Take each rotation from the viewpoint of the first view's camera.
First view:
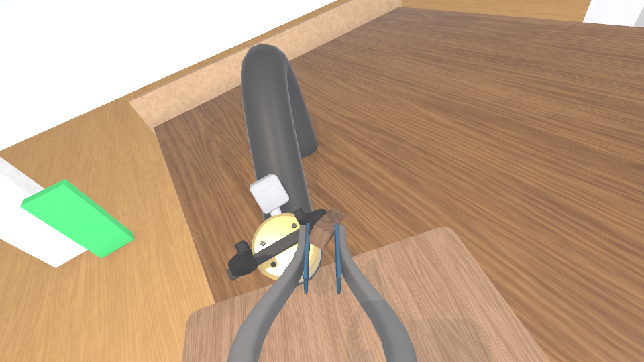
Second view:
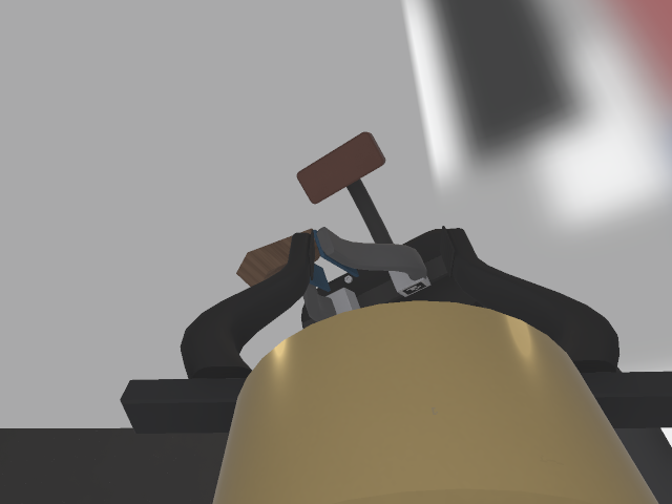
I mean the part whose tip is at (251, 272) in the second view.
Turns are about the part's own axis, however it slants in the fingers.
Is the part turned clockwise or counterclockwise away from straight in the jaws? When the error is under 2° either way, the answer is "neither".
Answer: Clockwise
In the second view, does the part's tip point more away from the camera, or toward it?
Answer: Toward
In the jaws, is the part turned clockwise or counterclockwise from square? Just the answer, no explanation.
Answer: Clockwise
